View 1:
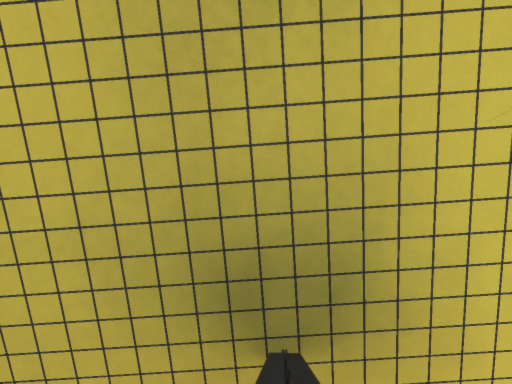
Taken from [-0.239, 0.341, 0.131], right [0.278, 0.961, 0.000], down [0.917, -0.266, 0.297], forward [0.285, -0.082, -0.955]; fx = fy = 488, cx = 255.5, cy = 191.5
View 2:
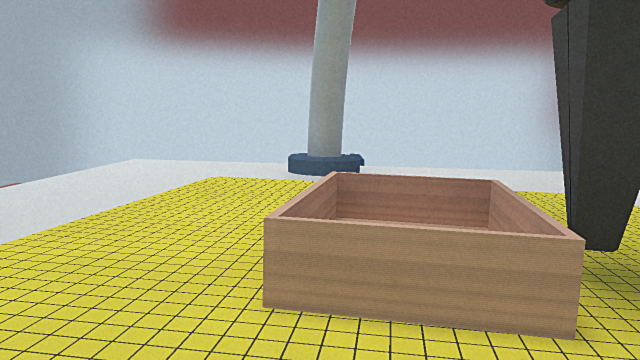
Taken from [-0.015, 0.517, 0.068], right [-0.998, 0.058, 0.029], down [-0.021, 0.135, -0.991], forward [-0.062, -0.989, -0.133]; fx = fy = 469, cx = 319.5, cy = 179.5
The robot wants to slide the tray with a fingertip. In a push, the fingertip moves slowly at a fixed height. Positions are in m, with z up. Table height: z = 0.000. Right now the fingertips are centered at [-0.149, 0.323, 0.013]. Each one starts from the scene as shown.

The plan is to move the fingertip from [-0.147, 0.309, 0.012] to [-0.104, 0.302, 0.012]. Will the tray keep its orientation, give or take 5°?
Yes

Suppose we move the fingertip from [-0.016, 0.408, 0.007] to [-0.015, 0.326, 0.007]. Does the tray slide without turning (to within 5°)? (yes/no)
no

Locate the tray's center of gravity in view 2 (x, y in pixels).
[410, 238]

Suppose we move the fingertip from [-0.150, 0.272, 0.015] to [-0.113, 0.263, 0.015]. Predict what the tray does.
It slides, and turns counterclockwise by about 15° (seen from above).

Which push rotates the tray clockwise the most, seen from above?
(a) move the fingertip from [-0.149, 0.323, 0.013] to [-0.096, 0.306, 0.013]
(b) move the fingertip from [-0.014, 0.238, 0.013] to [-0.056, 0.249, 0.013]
(b)

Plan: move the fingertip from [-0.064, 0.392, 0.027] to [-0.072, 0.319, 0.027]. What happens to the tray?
It slides along with almost no turn.

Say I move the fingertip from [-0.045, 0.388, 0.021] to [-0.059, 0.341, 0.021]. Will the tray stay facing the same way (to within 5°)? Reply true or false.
true

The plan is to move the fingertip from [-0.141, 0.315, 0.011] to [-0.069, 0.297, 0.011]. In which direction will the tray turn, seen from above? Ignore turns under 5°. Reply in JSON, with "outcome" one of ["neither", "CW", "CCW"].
{"outcome": "neither"}

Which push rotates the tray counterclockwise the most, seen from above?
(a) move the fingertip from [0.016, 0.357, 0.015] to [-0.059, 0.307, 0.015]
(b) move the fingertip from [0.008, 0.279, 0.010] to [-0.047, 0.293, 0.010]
(a)

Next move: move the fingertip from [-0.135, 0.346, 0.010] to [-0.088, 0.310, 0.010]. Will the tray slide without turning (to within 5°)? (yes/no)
yes

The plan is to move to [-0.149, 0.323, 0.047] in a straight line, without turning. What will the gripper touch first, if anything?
Nothing

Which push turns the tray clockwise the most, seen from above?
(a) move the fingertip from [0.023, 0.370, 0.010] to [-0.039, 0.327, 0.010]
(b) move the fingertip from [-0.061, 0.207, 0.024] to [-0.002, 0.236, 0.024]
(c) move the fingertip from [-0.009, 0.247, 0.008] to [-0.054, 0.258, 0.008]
(c)
